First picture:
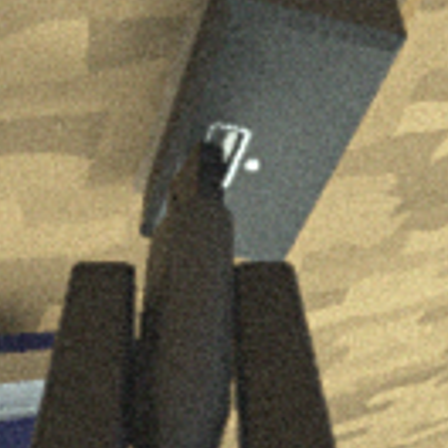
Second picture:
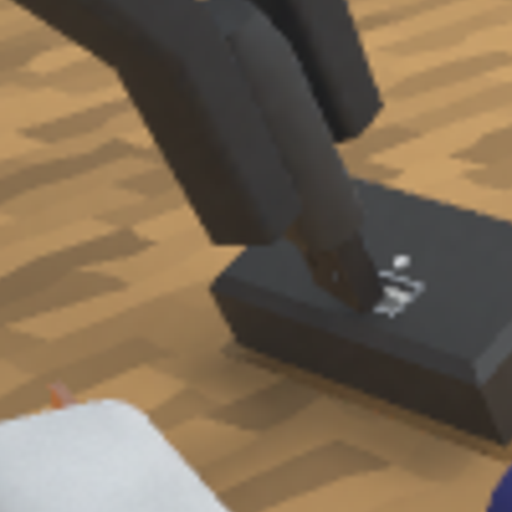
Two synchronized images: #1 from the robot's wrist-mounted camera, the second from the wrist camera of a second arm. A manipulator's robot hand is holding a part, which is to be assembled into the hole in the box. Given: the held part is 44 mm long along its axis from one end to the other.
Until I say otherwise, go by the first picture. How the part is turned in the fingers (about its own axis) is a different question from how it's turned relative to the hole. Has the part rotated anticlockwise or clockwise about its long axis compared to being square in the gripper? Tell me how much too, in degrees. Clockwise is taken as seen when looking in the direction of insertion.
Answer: clockwise, 24°

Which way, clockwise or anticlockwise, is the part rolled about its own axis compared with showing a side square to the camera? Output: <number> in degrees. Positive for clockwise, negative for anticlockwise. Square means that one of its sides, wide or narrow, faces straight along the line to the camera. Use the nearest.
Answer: 22

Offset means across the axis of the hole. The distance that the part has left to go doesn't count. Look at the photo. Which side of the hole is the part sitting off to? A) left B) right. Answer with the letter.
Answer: A

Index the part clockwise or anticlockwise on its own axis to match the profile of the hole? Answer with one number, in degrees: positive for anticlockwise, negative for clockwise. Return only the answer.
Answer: 10

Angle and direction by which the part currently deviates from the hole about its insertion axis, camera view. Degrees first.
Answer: 10° clockwise
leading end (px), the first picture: [196, 165]
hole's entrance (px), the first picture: [219, 156]
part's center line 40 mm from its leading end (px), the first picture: [176, 432]
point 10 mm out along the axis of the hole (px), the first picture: [218, 206]
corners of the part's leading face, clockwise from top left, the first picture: [199, 136], [226, 146], [193, 192], [167, 183]
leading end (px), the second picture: [352, 291]
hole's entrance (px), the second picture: [375, 289]
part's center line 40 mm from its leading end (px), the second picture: [234, 43]
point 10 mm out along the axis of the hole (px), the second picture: [349, 232]
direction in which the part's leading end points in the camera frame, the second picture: [0.36, 0.58, 0.73]
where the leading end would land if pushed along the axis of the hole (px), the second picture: [359, 307]
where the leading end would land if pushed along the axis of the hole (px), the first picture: [197, 152]
